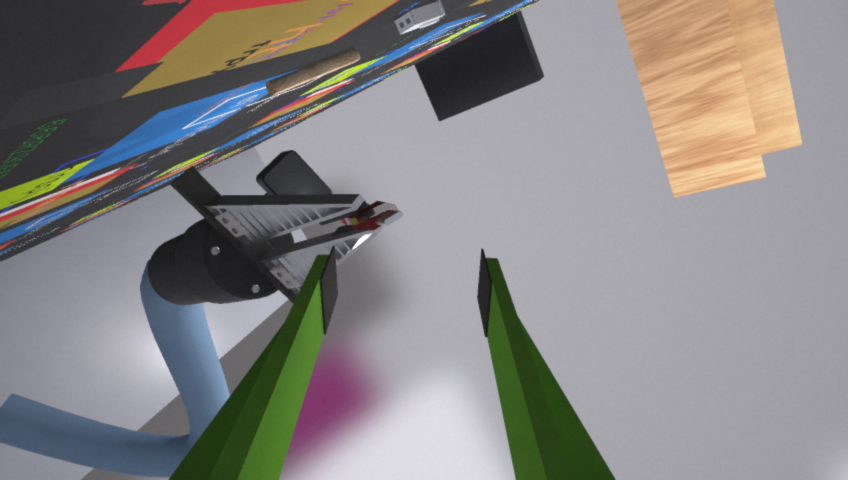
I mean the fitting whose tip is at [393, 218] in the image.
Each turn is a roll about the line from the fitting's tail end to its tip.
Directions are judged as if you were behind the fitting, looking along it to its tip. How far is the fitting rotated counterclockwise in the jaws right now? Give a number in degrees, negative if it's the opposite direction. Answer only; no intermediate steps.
13.6
